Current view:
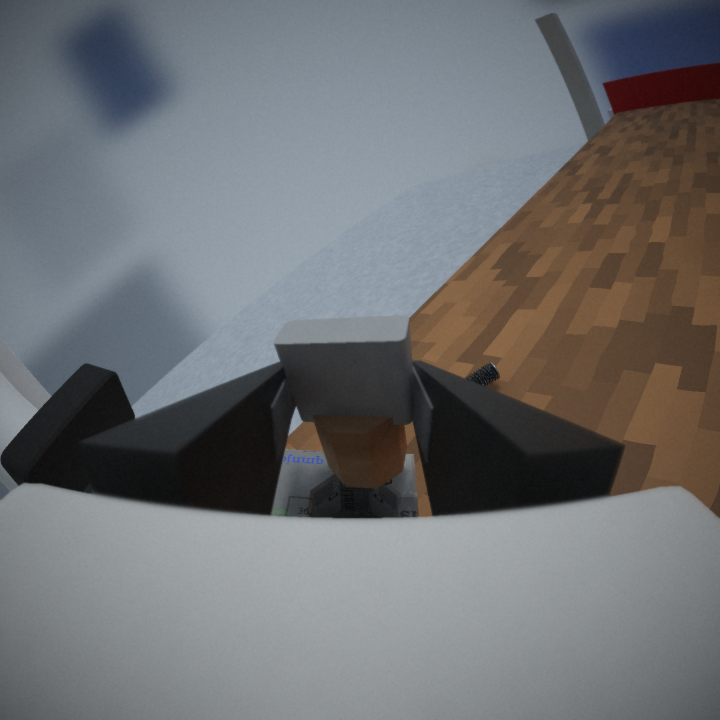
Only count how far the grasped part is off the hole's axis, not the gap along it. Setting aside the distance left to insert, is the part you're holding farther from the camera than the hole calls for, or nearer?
Farther
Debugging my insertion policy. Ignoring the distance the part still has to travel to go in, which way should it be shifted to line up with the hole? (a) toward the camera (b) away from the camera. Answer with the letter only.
a
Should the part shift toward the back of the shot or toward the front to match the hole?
Toward the front
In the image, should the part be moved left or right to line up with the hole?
Left
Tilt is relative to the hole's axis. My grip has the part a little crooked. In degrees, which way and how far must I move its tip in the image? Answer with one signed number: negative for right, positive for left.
10°
